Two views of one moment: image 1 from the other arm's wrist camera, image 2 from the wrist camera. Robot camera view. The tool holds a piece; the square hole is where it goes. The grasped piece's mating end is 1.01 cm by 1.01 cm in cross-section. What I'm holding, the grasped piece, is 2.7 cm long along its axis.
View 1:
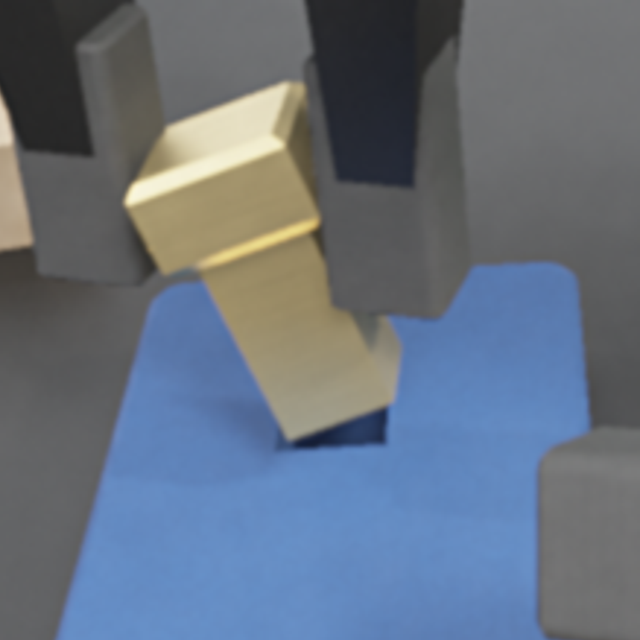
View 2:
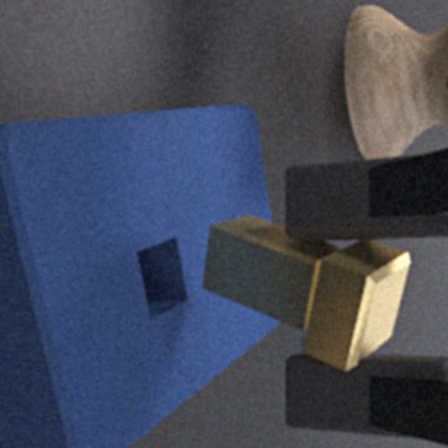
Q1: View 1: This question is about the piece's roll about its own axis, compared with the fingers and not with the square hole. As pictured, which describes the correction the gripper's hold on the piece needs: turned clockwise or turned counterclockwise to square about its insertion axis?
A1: It needs to be turned clockwise.
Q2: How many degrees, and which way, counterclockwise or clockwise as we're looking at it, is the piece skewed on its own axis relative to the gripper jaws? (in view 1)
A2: 16.8 degrees counterclockwise
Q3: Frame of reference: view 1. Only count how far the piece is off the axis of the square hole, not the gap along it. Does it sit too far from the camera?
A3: No.
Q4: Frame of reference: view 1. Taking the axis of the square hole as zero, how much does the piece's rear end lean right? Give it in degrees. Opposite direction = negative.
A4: -17.8
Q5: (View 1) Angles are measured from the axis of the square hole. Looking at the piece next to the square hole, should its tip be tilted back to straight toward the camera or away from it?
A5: Its tip should be tilted back away from the camera.
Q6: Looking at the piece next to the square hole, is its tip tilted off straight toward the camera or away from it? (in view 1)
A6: Its tip is tilted off toward the camera.
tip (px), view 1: [346, 391]
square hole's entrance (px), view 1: [334, 413]
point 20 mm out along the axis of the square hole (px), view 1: [312, 238]
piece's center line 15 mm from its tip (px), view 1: [276, 254]
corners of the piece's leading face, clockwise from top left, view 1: [302, 382], [402, 346], [394, 402], [288, 440]
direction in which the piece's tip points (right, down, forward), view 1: [0.35, 0.86, 0.37]
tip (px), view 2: [225, 250]
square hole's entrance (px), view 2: [163, 277]
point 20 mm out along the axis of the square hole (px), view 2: [283, 274]
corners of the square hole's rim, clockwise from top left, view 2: [136, 252], [176, 236], [187, 299], [150, 320]
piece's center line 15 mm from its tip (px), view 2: [308, 282]
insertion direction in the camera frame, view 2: [-0.93, 0.01, 0.36]
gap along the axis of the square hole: 7.5 mm
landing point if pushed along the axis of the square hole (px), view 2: [184, 252]
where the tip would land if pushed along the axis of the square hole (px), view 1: [354, 456]
